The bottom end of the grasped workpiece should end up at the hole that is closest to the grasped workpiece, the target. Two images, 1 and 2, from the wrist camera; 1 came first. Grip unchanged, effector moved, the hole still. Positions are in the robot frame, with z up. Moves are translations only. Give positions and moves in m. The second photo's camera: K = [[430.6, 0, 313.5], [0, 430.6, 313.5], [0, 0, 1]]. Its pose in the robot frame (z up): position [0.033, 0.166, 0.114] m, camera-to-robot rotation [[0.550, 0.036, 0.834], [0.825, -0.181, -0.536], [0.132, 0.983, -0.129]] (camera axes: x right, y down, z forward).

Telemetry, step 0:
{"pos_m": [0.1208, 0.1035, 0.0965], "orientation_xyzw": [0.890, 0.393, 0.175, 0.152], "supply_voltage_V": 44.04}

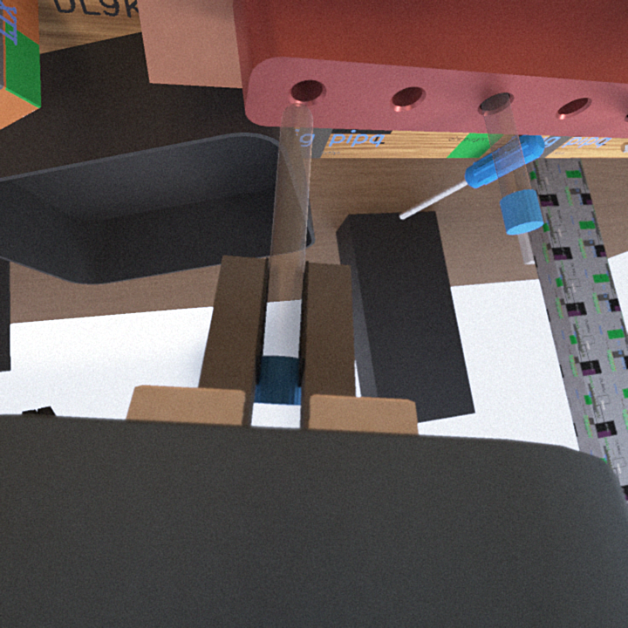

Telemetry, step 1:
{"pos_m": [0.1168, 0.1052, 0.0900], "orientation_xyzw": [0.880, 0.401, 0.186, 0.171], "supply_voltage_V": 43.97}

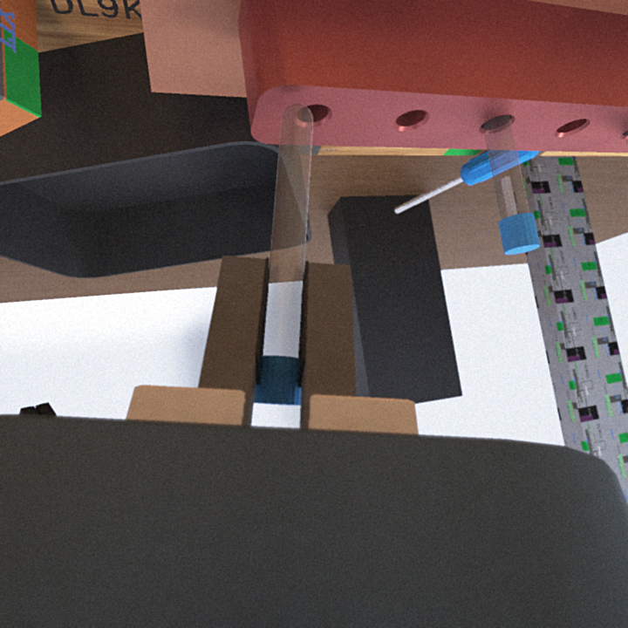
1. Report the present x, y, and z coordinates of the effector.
[0.1168, 0.1052, 0.0900]
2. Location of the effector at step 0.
[0.1208, 0.1035, 0.0965]
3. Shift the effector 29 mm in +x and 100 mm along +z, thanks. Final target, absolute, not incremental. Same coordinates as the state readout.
[0.1458, 0.1052, 0.1900]
